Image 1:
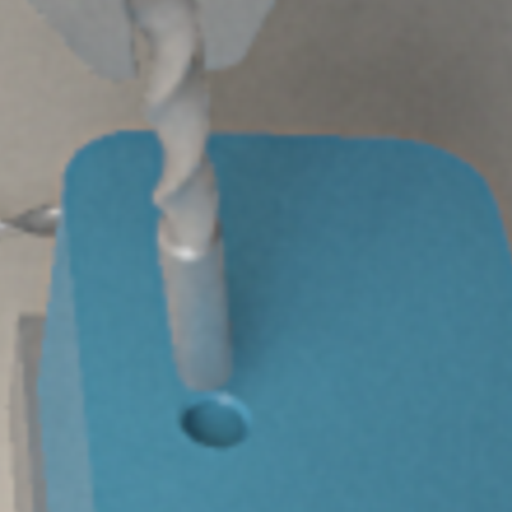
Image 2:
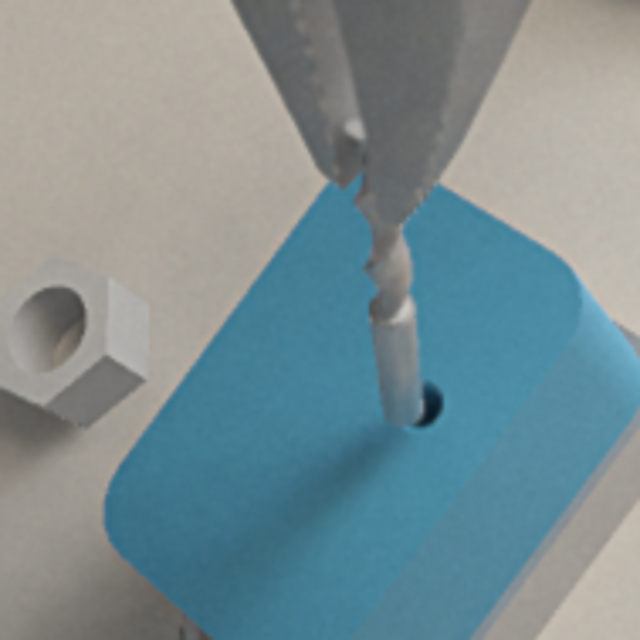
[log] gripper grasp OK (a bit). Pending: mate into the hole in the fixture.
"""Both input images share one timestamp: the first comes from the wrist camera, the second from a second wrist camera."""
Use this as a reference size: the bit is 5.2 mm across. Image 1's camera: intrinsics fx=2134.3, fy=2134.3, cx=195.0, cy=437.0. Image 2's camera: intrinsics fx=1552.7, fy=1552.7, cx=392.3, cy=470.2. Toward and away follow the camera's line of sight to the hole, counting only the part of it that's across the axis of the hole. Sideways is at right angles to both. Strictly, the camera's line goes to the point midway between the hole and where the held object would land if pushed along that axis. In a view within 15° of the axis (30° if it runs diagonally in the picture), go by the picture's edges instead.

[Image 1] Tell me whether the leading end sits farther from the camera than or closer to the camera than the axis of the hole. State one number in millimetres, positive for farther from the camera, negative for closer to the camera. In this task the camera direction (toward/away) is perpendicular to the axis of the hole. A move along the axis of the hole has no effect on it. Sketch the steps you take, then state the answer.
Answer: Image 1: leading end at (205, 368), hole at (215, 419)
Image 2: leading end at (403, 410), hole at (418, 406)
Let g be the gap along the axis, d the offset away from image 1's camera, and s the offset to the right in image 1
s ≈ -2.0 mm
In image 1 it looks 4.5 mm out along the axis: 0.68 g + 0.74 d + 0.01 s = 4.5
In image 2 it looks 1.7 mm across the axis (down is positive): 0.98 d - 0.2 s = 1.7
Solving: g = 5.2 mm, d = 1.3 mm
So: +1.3
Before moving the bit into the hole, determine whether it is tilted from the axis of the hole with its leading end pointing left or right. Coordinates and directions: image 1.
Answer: right
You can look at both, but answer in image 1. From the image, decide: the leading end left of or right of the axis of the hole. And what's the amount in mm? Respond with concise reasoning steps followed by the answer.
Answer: Leading end at (205, 368), hole at (215, 419)
Gap along the axis ≈ 5.2 mm
Pushed straight in, it lands at (197, 404)
Its miss has a component of 21.0 px left
Scale that way ≈ 10.56 px/mm
Offset = 21.0 / 10.56 = 2.0 mm
So: left, 2.0 mm
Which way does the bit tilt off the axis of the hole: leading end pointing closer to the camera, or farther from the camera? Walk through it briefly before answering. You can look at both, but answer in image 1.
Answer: If it were straight, the bit would be seen about 44° from end-on
It's seen about 25° from end-on
Its rear end leans 44 - 25 = 19° closer to the camera, so its leading end points farther from the camera
So: farther
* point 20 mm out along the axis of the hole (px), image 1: (249, 269)
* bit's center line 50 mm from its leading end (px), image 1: (170, 74)
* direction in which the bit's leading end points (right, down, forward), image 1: [0.05, 0.39, 0.92]
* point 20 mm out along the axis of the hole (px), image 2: (353, 352)
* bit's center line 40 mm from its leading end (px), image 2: (384, 248)
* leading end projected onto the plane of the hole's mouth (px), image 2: (418, 423)
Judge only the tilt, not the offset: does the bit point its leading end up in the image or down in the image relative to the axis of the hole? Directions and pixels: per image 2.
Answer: down
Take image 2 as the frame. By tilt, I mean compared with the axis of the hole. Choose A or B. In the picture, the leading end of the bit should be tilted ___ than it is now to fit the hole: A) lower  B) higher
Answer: B
